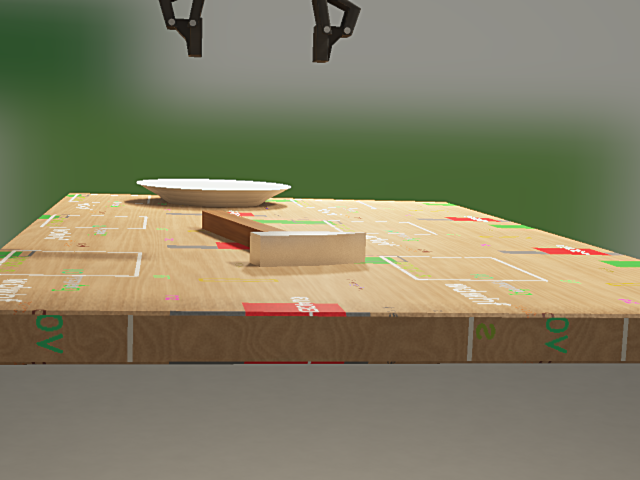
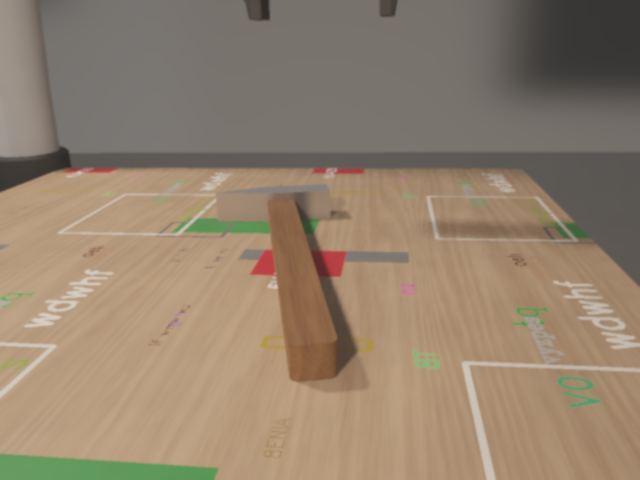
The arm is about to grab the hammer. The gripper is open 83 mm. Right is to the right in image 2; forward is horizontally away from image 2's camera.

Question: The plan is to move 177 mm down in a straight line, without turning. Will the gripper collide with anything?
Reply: Yes
